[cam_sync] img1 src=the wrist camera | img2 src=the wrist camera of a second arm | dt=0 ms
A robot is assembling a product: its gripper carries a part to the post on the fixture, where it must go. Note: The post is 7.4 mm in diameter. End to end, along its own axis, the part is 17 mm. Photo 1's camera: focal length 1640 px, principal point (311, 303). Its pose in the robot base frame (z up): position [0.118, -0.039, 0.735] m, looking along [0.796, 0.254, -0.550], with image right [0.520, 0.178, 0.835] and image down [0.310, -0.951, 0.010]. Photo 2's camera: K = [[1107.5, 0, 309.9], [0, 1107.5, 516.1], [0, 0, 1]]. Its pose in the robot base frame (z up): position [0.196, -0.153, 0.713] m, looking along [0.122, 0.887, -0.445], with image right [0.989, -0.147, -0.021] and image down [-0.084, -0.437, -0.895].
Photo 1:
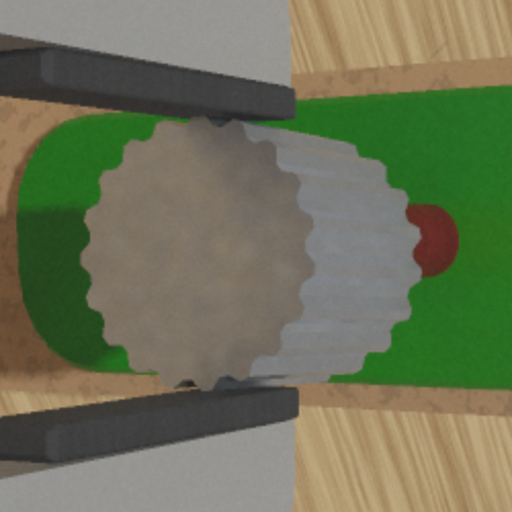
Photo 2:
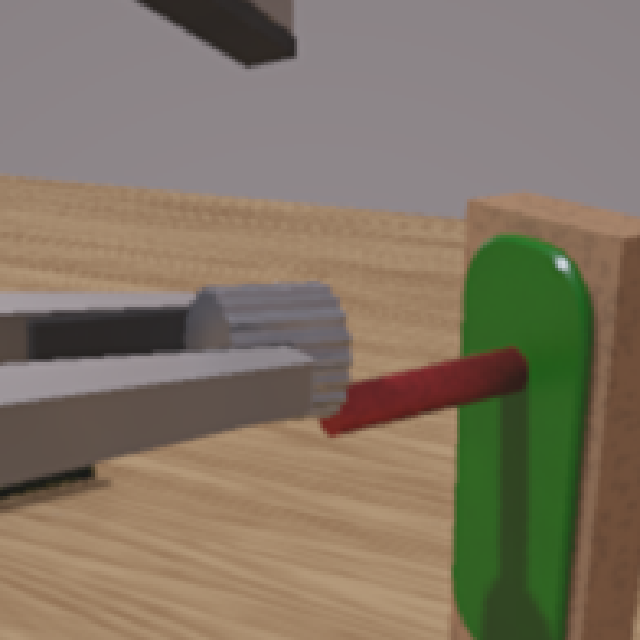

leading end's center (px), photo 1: (310, 260)
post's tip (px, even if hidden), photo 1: (217, 254)
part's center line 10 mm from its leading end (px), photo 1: (245, 255)
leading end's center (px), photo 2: (321, 350)
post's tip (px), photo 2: (327, 413)
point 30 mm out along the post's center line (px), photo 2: (136, 457)
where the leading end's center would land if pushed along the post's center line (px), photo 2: (328, 348)
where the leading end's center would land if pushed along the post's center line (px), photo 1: (318, 259)
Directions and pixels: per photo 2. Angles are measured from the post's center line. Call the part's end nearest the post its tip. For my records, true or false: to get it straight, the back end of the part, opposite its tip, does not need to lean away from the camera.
True
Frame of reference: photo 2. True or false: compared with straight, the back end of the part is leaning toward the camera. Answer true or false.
false
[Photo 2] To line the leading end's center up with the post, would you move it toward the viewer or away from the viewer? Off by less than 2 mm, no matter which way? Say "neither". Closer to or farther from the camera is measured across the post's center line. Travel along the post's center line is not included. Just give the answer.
away
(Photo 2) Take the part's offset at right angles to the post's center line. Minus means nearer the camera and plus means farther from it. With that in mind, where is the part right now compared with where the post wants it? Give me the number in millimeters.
-4.1 mm
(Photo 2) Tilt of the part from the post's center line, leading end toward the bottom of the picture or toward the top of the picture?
down
